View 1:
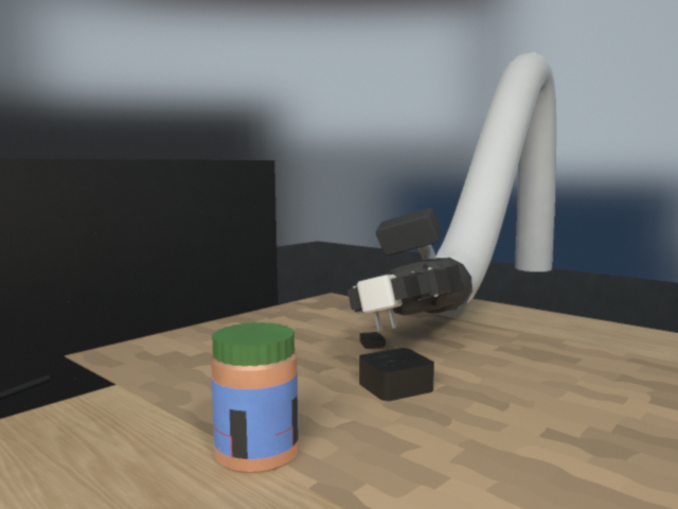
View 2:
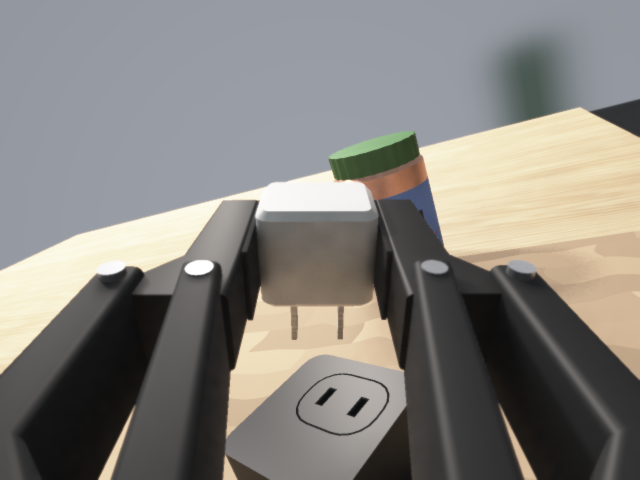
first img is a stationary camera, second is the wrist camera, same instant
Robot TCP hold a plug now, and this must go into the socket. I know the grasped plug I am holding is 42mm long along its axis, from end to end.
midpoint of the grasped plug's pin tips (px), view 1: [387, 329]
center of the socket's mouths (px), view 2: [341, 401]
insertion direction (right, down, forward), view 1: [0.01, 0.99, 0.15]
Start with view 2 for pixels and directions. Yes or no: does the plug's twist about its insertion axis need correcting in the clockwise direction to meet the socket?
Yes
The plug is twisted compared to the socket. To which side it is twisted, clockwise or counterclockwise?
Counterclockwise
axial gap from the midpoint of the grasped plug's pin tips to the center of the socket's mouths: 0.024 m
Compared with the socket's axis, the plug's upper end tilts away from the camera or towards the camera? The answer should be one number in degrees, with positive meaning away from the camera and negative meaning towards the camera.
-12.3
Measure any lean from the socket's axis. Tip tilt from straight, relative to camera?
12.3° away from the camera.
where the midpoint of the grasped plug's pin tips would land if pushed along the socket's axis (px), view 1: [387, 359]
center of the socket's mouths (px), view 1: [387, 359]
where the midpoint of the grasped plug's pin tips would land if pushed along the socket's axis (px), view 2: [341, 401]
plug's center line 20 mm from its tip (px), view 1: [382, 304]
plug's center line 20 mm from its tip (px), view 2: [317, 273]
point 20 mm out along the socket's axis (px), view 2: [321, 345]
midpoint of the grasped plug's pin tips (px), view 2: [317, 333]
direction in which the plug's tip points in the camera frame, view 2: [0.00, 0.89, 0.45]
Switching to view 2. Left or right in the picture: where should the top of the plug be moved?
Left
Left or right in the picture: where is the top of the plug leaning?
Right
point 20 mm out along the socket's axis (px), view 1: [387, 335]
